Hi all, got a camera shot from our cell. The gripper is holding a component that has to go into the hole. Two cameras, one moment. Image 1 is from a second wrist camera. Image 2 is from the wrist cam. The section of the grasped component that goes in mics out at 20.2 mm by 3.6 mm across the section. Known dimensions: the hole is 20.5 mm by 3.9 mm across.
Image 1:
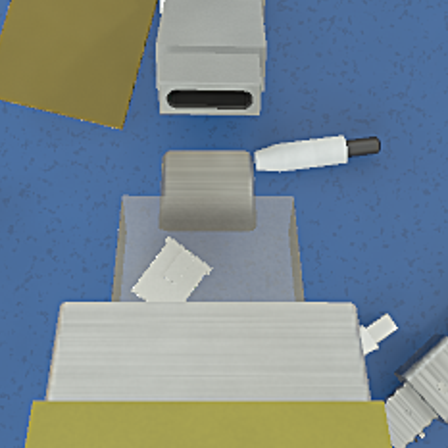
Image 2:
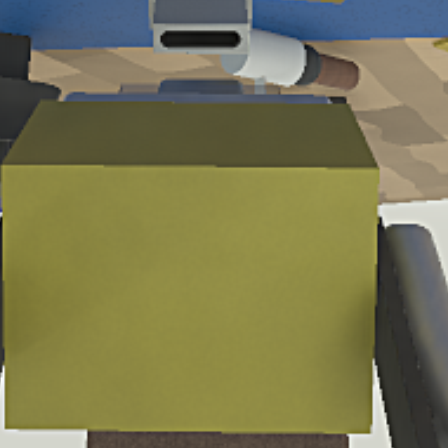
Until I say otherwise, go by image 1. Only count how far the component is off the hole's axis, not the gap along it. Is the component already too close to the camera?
No
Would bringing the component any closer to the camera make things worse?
No
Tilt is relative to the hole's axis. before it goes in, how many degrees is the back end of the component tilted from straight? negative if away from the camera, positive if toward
-13°
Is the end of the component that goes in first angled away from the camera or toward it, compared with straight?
toward
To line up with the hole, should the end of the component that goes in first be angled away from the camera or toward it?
away
